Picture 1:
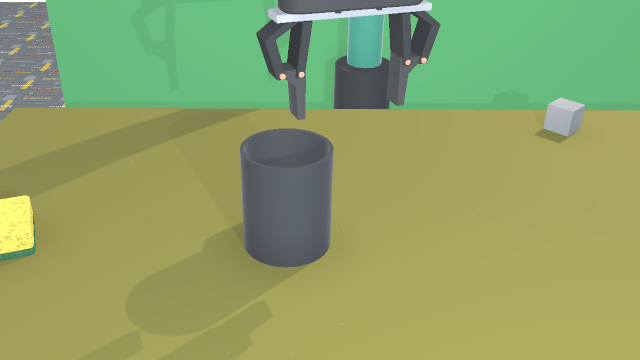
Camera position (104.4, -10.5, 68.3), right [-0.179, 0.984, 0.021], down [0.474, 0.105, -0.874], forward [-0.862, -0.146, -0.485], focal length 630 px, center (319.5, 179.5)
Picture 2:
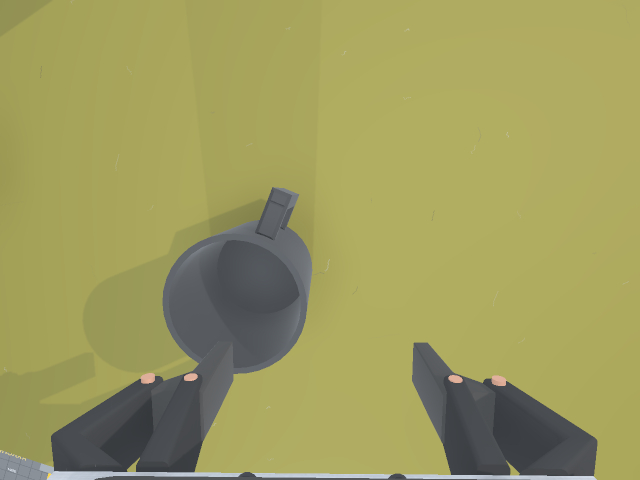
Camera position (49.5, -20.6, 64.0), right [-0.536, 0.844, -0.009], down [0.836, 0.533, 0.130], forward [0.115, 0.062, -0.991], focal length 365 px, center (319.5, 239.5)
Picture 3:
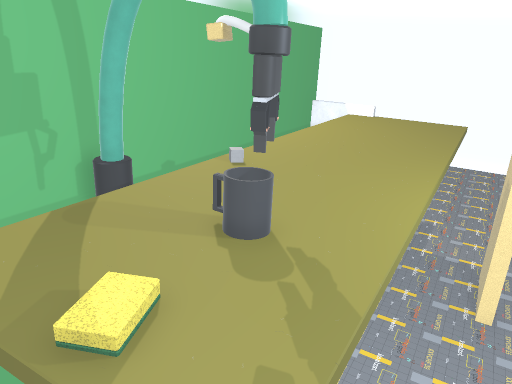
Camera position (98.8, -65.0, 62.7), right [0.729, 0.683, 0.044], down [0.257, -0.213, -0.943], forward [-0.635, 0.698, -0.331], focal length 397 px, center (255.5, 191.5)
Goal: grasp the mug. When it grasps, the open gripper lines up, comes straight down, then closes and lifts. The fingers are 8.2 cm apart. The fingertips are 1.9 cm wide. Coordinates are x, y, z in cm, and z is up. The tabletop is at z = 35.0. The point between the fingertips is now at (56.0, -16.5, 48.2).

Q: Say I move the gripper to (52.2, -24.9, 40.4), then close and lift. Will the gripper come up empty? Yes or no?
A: No
